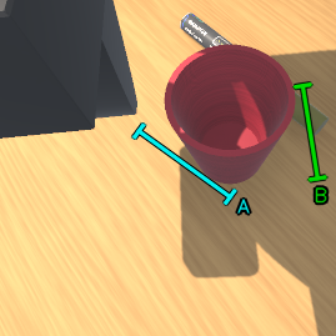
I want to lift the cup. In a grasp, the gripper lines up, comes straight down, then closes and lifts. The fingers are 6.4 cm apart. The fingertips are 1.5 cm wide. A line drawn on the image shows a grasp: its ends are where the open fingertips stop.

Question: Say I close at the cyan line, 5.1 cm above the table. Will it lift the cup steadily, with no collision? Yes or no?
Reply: No
